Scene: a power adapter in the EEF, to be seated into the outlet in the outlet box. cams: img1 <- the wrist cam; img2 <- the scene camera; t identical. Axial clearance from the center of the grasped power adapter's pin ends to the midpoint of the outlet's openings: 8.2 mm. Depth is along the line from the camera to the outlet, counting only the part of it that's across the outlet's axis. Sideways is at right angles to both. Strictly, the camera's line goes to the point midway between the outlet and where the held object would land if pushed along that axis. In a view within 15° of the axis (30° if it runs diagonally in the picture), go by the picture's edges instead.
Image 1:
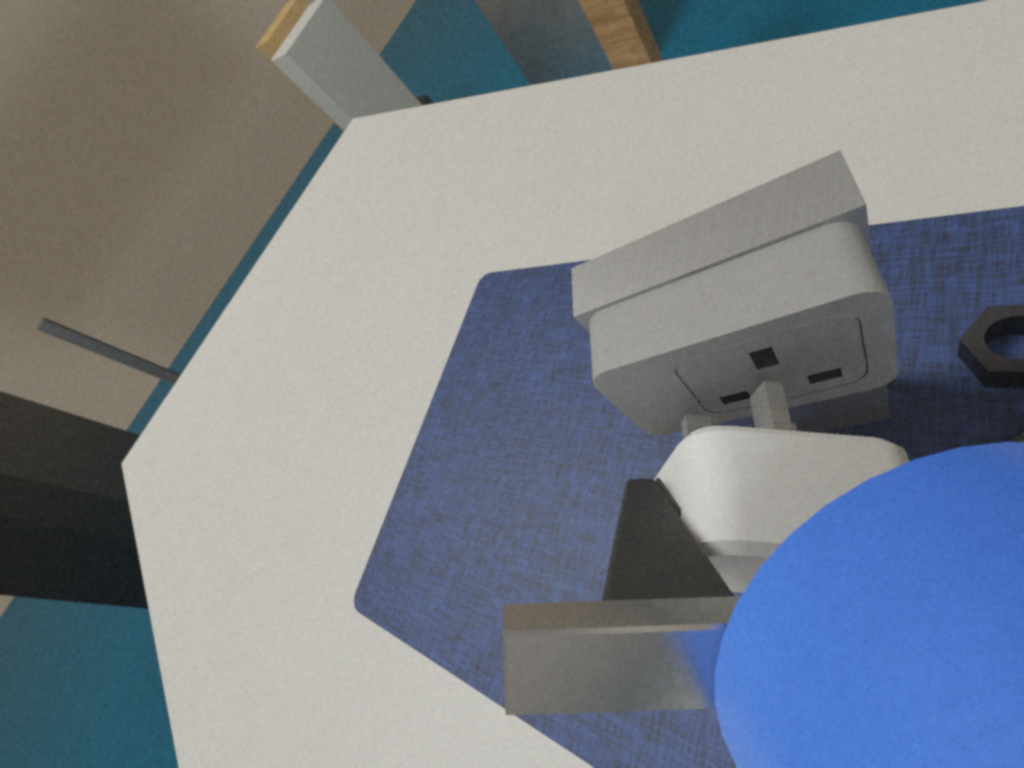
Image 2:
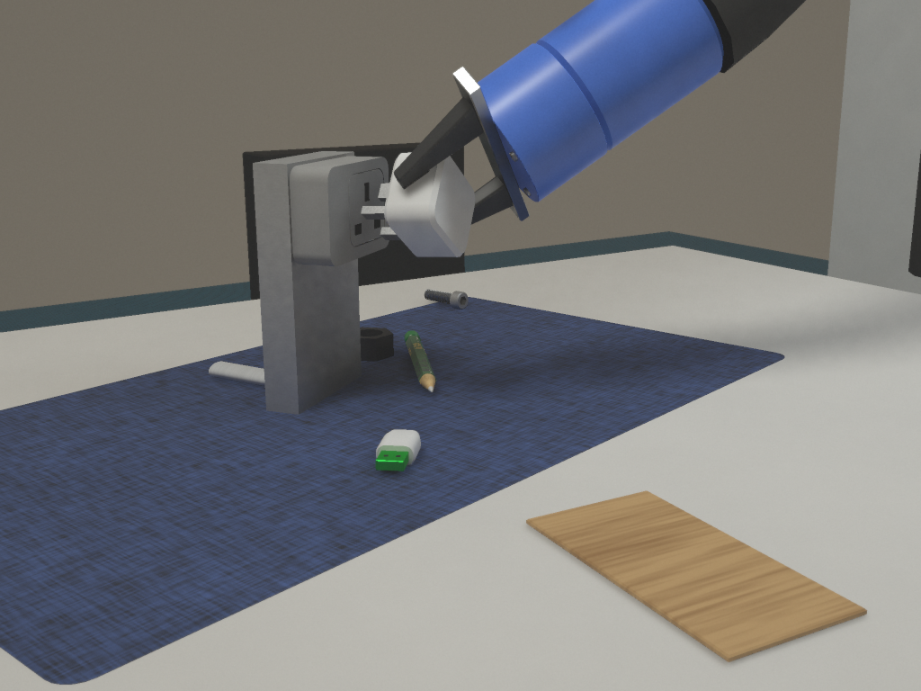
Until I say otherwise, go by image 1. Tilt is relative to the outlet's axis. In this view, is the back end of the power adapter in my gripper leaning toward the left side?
Yes

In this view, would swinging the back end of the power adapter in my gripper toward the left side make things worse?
Yes

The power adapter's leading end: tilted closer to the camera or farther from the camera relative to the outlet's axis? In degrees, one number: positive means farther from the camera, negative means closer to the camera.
3

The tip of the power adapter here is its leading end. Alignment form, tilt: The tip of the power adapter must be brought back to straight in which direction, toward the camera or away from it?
The tip must be brought back 3° toward the camera.

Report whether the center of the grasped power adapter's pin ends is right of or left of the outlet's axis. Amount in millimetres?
Left, 6 mm

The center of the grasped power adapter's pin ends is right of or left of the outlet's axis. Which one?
Left

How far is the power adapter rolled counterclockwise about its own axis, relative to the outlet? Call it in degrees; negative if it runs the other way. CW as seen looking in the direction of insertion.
-35

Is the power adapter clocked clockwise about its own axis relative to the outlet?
Yes

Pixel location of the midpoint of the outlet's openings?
[770, 371]

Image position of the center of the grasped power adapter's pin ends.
[751, 403]

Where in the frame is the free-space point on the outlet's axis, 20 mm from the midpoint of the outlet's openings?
[790, 444]

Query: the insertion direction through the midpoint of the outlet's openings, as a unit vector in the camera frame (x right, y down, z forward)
[0.03, -0.87, 0.50]

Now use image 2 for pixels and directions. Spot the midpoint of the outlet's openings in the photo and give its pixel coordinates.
[367, 207]

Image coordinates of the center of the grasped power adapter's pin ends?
[377, 206]

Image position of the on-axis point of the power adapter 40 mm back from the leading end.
[452, 205]

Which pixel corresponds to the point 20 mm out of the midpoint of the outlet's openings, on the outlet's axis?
[404, 208]

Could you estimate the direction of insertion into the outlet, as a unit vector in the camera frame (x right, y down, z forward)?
[-0.94, -0.09, 0.34]

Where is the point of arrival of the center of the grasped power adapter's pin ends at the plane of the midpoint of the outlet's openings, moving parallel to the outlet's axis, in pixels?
[362, 205]

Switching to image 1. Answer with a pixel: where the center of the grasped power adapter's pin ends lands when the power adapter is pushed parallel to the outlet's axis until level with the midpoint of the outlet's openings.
[745, 375]
